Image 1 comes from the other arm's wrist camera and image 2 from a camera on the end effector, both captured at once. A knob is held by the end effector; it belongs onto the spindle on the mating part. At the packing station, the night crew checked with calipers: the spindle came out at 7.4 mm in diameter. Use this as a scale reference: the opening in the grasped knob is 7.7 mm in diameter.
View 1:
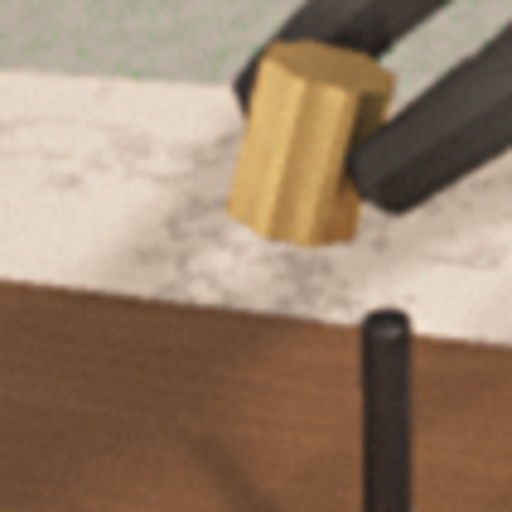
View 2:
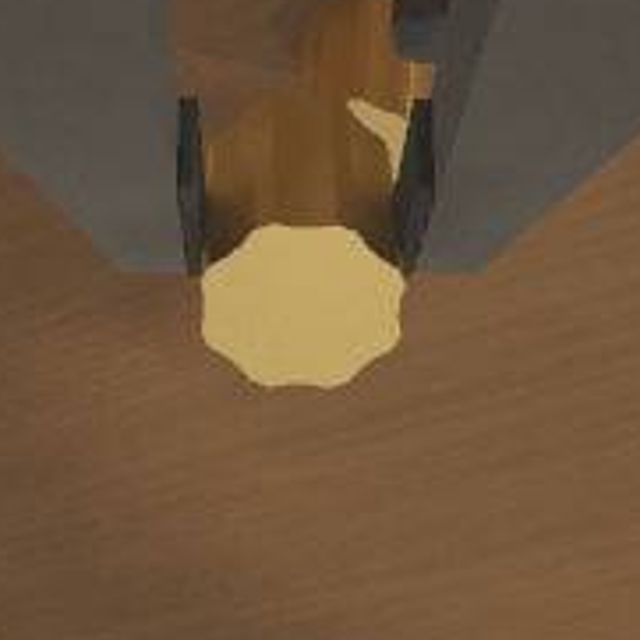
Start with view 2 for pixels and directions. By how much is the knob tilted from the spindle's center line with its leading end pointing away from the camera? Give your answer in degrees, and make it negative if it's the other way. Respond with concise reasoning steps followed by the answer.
If it were straight, the knob would be seen about 47° from end-on
It's seen about 32° from end-on
Its tail end leans 47 - 32 = 15° nearer to the camera, so its leading end points further from the camera
Answer: 15
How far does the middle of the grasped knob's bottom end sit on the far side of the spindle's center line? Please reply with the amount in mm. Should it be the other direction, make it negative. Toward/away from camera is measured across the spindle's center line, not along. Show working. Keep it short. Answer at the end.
View 2: leading end at (297, 173), spindle at (426, 41)
View 1: leading end at (292, 218), spindle at (386, 317)
Let g be the gap along the axis, d the offset away from view 2's camera, and s the offset to the right in view 2
s ≈ -11.9 mm
In view 2 it looks 13.9 mm out along the axis: 0.67 g + 0.74 d + 0.04 s = 13.9
In view 1 it looks 14.0 mm out along the axis: 0.84 g - 0.35 d - 0.41 s = 14.0
Solving: g = 13.8 mm, d = 7.0 mm
Answer: 7.0
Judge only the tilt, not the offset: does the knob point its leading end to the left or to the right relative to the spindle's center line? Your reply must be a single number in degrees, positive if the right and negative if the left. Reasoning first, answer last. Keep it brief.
Leading end at (297, 173)
20 mm back along its center line: (301, 288)
If it were straight, that would be at (280, 327)
The difference has a component of 18.9 px to the right
At about 10.79 px/mm, that's 18.9 / 10.79 = 1.8 mm
Its tail end leans asin(1.8 / 20) = 5° that way, so its leading end points to the left
Answer: -5
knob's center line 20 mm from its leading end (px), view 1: (326, 87)
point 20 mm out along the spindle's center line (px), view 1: (386, 192)
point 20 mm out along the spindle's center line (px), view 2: (419, 181)
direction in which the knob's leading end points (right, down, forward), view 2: [0.00, -0.68, 0.74]
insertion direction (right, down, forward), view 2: [0.09, -0.84, 0.54]
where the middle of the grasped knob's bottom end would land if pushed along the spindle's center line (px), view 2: (308, 80)
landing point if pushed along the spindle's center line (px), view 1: (295, 303)
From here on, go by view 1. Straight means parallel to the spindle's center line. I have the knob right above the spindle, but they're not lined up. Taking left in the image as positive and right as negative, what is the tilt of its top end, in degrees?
-15°
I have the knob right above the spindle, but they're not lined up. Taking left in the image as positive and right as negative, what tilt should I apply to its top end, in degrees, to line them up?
15°
